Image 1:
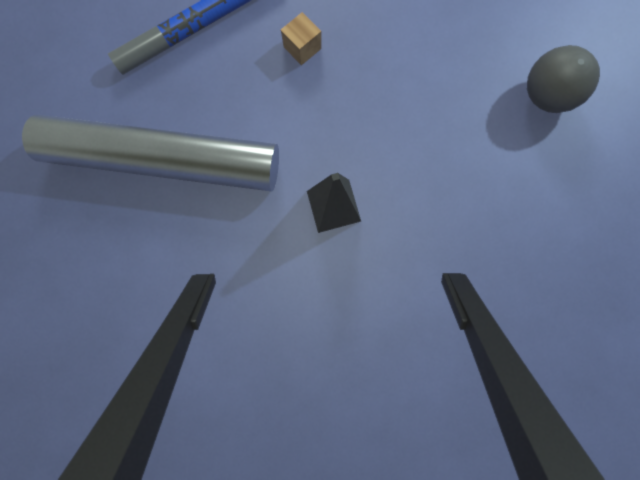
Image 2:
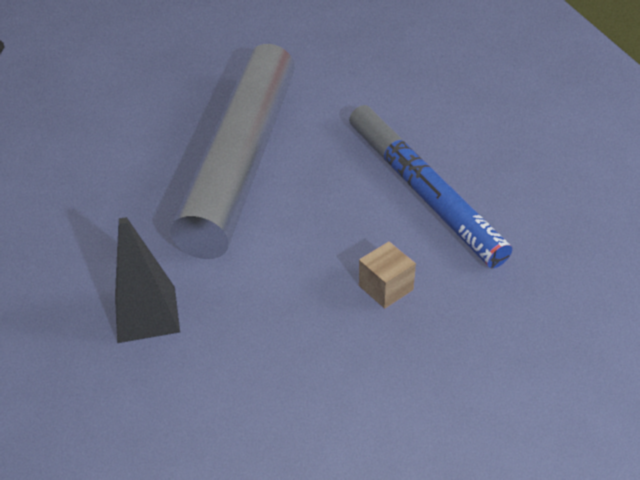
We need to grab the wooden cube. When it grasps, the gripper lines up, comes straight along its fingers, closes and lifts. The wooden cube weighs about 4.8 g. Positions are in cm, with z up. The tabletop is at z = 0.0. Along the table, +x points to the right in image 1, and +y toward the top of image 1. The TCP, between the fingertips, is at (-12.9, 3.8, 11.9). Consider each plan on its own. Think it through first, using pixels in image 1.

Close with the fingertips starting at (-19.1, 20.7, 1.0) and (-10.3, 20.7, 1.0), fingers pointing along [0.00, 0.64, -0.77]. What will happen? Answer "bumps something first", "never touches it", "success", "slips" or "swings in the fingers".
Open fingertips: (240, 52) and (363, 50)
Their height above the table: 1.0 cm
Way in: clear.
The fingers overlap it by 1.0 cm from their tips.
They meet a corner or a slope.
That's too steep for friction to hold.
Answer: slips

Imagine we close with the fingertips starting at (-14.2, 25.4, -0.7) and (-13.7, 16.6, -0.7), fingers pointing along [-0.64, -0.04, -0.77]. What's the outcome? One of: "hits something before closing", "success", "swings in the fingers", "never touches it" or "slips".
Open fingertips: (310, 8) and (317, 115)
Their height above the table: -0.7 cm
Way in: a finger hits the table at (328, 112).
Answer: hits something before closing

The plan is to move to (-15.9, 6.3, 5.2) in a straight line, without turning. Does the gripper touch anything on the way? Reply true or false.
Path of the gripper's tip: (328, 277) to (275, 239)
Height above the table: 11.9 cm to 5.2 cm
Nothing is in the way.
Answer: false
